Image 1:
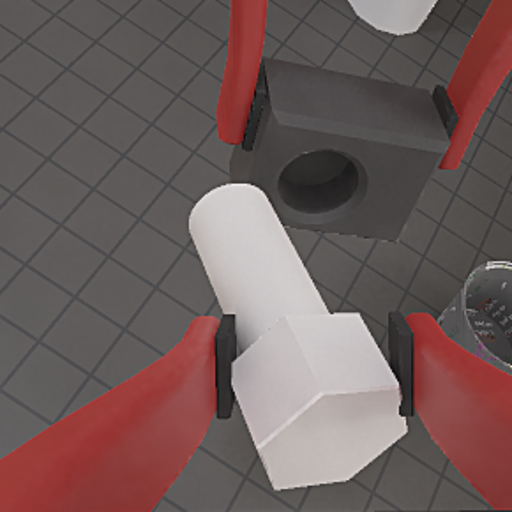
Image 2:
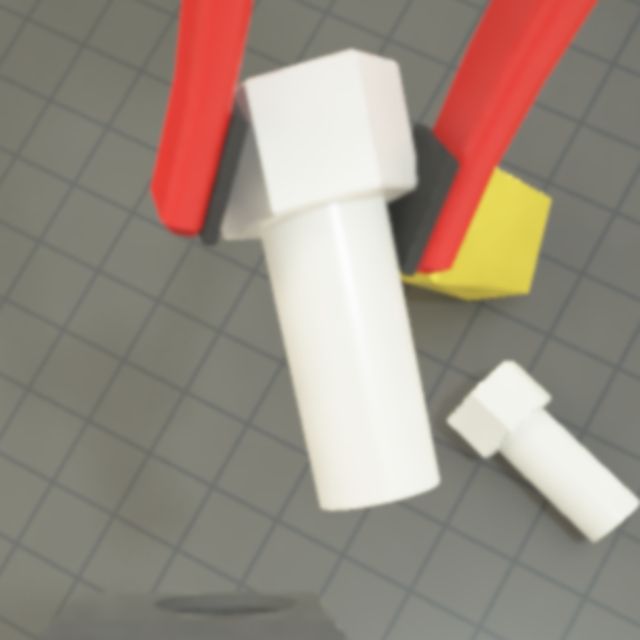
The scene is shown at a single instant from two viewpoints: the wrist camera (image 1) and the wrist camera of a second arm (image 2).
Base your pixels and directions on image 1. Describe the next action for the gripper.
Swing the gripped rod's rear end 14 degrees left, pivoting on its tip. Move the gripped rod 22 mm right and 11 mm away from the camera. Then push it straight in.

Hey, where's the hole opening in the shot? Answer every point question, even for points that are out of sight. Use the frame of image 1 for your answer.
(319, 188)

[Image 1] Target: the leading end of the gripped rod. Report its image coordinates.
(229, 217)

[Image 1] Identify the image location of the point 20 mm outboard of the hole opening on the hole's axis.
(331, 243)

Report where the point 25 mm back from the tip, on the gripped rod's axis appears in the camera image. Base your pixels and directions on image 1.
(265, 293)

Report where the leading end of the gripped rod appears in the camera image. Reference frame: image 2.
(379, 493)

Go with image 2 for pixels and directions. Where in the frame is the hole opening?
(226, 603)

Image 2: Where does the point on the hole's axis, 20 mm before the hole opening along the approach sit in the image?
(225, 482)

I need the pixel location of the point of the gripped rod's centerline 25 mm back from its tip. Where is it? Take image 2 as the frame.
(347, 338)

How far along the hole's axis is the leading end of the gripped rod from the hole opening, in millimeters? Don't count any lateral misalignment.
18 mm

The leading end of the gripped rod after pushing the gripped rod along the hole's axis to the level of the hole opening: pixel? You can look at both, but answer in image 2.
(378, 603)

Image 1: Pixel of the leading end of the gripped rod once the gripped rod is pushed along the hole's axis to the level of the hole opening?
(224, 167)

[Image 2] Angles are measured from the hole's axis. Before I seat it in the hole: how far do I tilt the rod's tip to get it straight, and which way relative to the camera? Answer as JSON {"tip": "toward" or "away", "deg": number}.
{"tip": "toward", "deg": 6}

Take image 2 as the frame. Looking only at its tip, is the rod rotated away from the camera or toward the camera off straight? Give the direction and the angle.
Away from the camera, 6°
